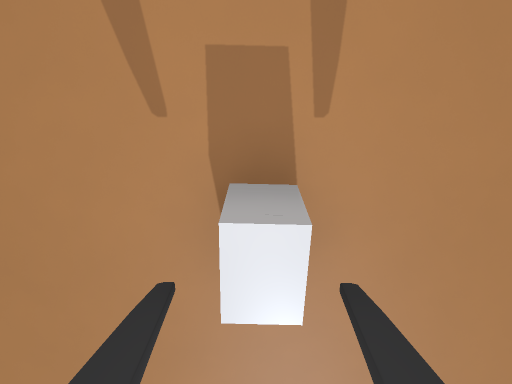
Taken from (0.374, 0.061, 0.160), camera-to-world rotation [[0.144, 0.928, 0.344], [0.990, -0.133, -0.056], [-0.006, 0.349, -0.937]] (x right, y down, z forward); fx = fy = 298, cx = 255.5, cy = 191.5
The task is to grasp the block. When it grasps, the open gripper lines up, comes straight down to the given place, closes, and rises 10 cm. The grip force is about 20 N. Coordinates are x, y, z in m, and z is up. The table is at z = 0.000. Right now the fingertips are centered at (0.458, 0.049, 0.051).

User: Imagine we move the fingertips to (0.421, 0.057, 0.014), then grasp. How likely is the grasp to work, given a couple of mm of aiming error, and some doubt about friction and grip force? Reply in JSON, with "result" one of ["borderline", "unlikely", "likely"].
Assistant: {"result": "unlikely"}
